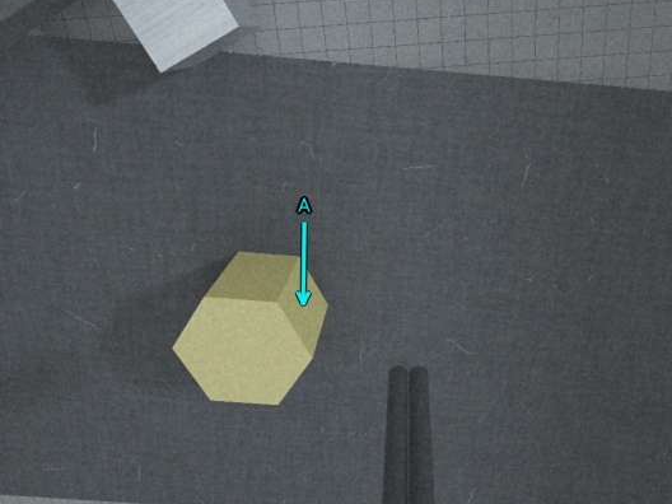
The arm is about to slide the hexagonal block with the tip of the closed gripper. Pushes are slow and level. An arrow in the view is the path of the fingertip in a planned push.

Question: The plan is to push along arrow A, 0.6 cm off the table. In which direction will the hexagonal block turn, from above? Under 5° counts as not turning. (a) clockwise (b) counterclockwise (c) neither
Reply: a
